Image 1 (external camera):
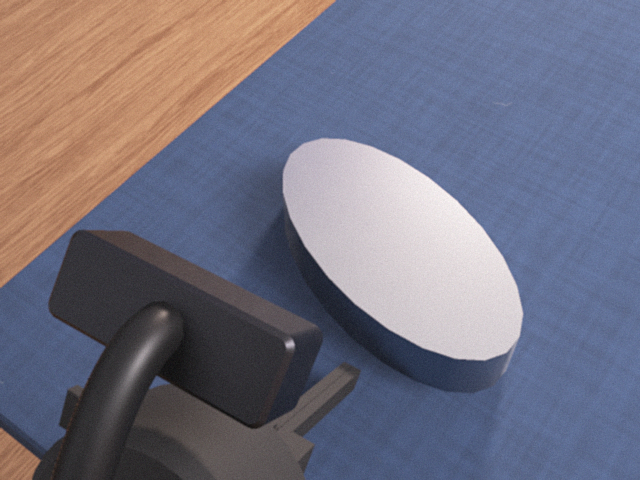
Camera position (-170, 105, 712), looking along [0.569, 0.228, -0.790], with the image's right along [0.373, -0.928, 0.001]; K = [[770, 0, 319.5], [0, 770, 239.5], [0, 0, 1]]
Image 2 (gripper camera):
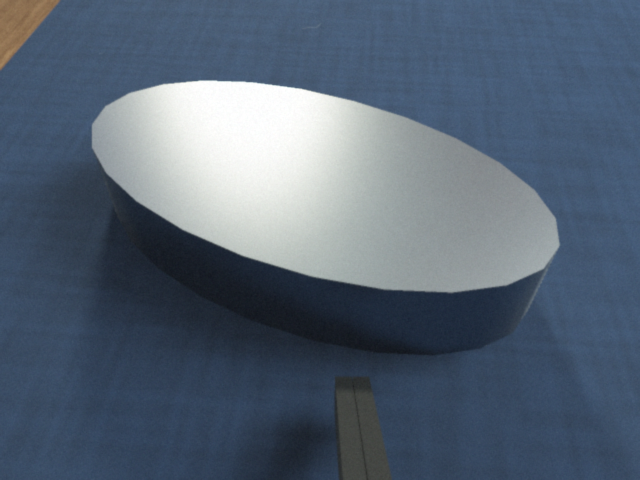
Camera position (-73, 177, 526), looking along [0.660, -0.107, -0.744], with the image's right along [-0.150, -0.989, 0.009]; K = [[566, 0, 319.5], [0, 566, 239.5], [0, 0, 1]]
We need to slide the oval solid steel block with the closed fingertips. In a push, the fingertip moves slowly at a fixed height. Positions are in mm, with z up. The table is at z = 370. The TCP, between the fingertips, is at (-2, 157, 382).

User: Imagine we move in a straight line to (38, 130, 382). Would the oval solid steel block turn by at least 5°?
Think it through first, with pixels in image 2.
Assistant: The push goes from (351, 392) to (407, 270).
In image 2, it goes mostly up.
The center of mass is at (306, 203). Projected to the push's height, it's at (306, 213).
The push's line passes right of the center of mass.
Pushing up, right of the center of mass, turns it counterclockwise.
Answer: Yes
